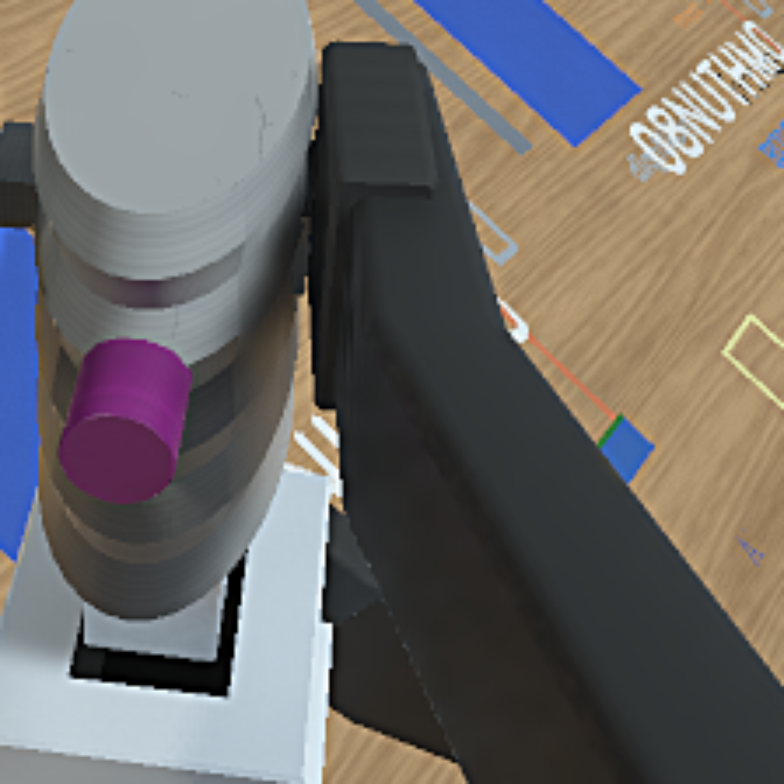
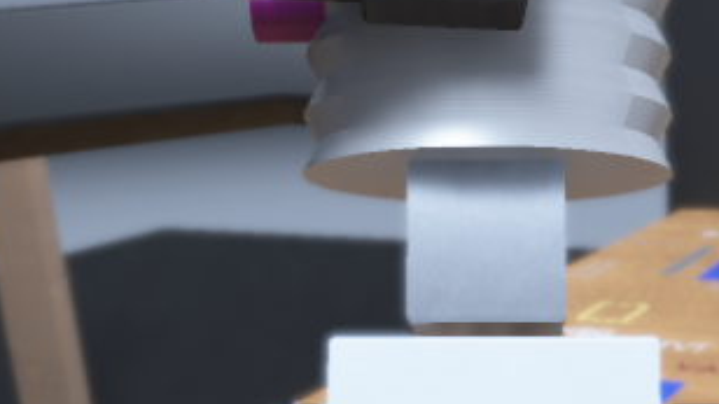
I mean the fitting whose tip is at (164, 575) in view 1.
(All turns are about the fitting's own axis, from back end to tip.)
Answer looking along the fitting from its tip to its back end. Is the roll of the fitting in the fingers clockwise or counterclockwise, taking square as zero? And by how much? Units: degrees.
Counterclockwise, 6°
